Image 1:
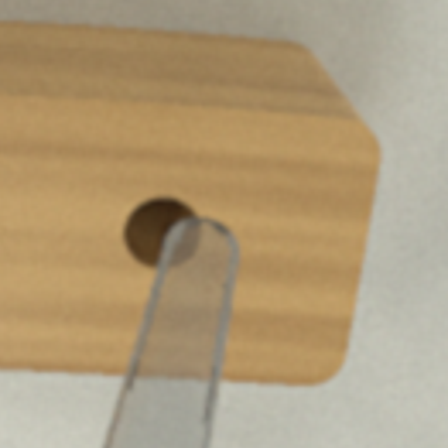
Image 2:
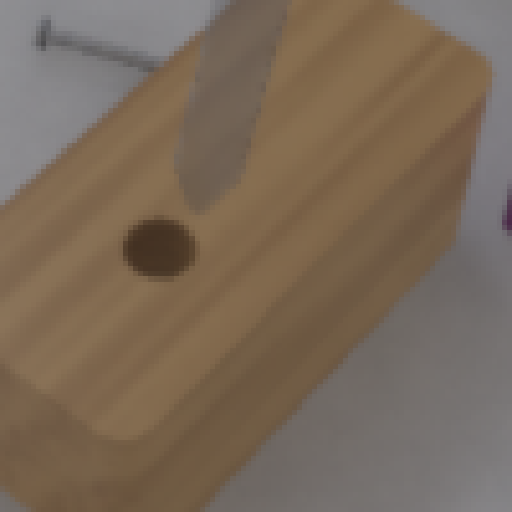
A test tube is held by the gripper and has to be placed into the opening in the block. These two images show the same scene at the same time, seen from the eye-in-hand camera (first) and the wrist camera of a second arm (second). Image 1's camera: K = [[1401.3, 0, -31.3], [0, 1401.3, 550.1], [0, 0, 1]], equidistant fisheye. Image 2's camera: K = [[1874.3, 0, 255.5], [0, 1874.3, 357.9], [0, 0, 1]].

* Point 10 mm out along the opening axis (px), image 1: x=170, y=264
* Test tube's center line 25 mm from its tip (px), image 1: x=188, y=311
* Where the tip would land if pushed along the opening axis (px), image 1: x=187, y=175
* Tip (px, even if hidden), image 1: x=206, y=230
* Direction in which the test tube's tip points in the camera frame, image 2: [-0.20, 0.63, 0.75]
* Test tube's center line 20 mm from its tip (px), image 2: x=227, y=92
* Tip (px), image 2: x=197, y=209

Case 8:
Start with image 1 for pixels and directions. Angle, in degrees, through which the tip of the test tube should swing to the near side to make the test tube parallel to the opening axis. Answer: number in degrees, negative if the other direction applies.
6.3

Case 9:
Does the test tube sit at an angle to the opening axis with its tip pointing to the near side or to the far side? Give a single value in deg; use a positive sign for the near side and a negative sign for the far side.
-6.3
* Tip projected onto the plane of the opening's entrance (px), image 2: x=194, y=292

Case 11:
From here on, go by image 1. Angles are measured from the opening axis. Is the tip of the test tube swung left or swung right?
It's swung right.

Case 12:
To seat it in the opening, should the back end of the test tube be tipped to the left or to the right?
right

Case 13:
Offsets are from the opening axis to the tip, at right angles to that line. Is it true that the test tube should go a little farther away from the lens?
Yes

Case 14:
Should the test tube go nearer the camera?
No
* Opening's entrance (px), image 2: x=160, y=248
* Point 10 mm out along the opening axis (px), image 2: x=160, y=204
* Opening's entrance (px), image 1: x=162, y=233

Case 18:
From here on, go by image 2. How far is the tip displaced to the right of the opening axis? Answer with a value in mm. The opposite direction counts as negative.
4.8
